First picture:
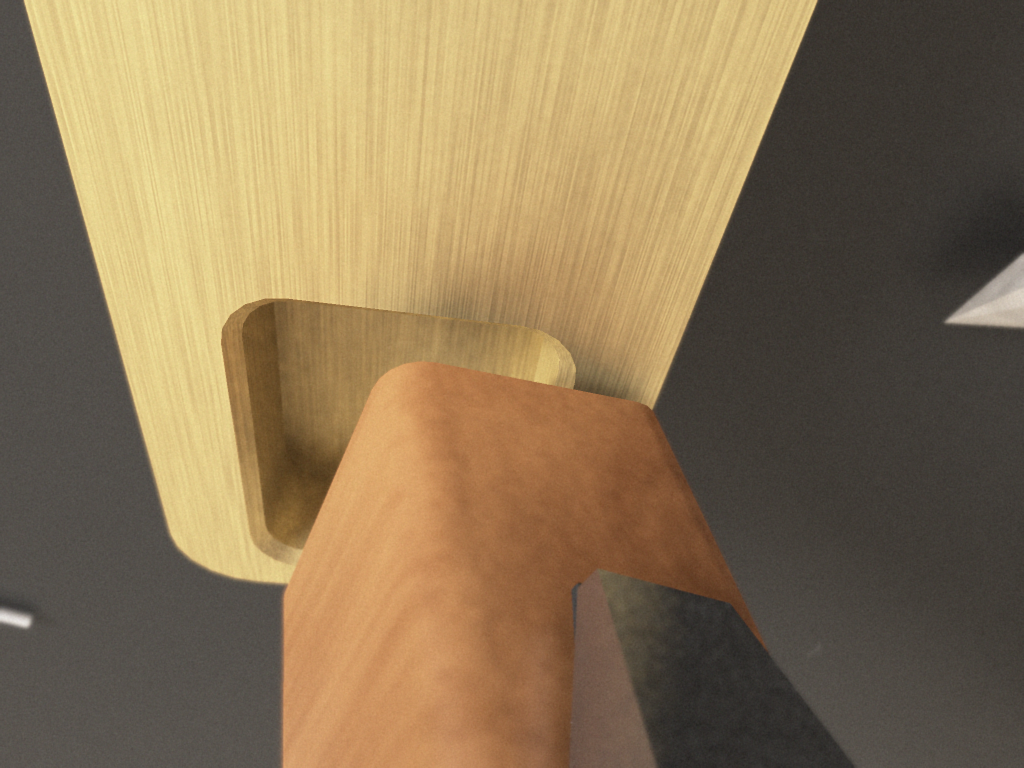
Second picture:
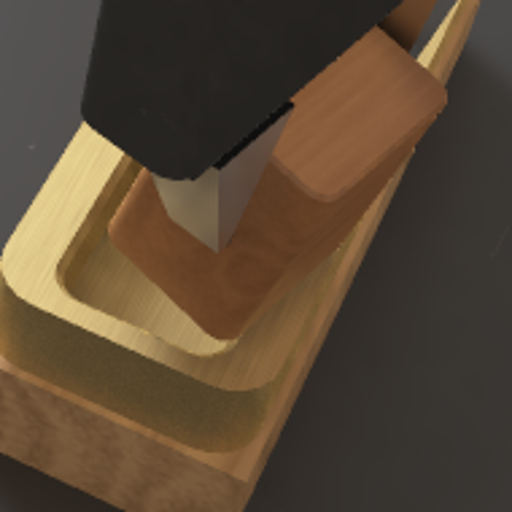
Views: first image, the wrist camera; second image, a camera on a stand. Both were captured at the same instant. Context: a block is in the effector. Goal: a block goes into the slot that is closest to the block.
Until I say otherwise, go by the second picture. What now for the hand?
Swing the block's back end 12 deg left, pivoting on its leading end. Turn it 16 deg counterclockwise, as seen from its back end. Move the block 0.010 m left and 0.001 m to the far side. Then guide it straight in.
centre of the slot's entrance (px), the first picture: (394, 466)
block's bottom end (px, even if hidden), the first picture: (460, 512)
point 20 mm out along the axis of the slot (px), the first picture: (377, 591)
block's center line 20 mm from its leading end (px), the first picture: (487, 646)
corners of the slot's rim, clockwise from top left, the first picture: (232, 305), (569, 344), (506, 577), (265, 557)
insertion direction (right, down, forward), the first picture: [0.00, -0.70, 0.71]
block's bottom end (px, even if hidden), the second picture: (226, 235)
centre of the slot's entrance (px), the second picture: (181, 239)
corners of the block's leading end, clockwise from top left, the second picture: (102, 233), (231, 132), (345, 236), (221, 346)
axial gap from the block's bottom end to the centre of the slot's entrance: 0.007 m
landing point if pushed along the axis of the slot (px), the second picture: (221, 255)
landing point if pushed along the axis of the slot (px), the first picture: (462, 470)
